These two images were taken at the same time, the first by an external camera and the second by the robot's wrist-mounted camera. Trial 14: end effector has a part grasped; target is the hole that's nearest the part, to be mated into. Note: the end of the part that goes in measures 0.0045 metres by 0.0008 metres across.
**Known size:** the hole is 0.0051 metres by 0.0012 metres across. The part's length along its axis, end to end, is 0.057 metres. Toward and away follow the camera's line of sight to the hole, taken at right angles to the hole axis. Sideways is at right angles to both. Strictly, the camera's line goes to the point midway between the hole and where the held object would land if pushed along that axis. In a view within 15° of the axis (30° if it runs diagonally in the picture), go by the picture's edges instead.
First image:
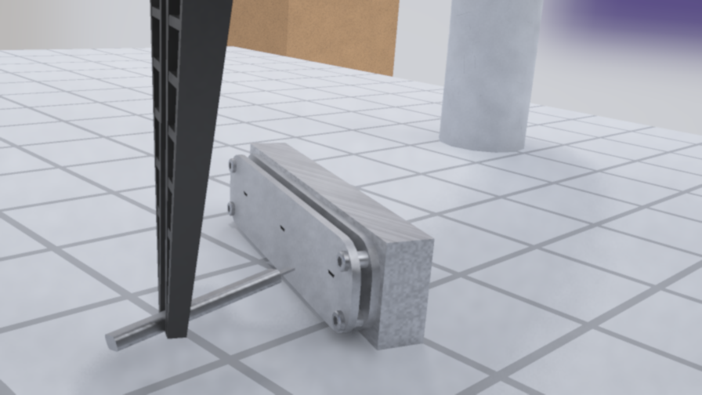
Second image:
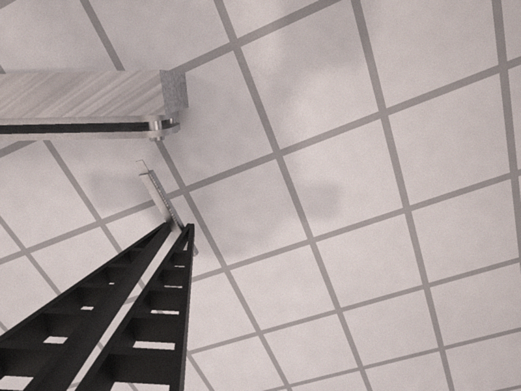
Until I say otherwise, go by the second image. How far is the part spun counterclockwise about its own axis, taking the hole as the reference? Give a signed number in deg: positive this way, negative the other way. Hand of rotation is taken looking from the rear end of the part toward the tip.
16

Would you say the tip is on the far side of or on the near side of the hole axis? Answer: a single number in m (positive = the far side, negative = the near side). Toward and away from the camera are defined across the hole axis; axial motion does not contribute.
-0.0004

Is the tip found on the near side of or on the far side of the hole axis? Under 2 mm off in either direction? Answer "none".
none

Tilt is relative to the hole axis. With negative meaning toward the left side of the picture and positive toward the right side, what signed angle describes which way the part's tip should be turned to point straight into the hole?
+18°

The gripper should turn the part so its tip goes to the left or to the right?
So the tip goes to the right.

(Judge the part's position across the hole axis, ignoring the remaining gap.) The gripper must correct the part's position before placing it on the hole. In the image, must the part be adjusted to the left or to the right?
To the right

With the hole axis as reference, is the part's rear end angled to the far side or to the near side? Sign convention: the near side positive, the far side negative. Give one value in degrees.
-1
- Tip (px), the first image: [291, 268]
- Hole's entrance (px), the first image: [331, 273]
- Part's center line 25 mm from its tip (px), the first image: [218, 298]
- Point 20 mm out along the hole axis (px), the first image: [267, 280]
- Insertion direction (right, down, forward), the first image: [0.91, -0.05, 0.42]
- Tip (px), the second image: [139, 160]
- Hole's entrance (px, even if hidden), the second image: [142, 133]
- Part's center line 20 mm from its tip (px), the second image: [160, 197]
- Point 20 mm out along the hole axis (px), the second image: [149, 177]
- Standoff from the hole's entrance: 0.0117 m
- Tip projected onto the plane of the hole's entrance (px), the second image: [134, 133]
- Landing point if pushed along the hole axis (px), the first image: [327, 265]
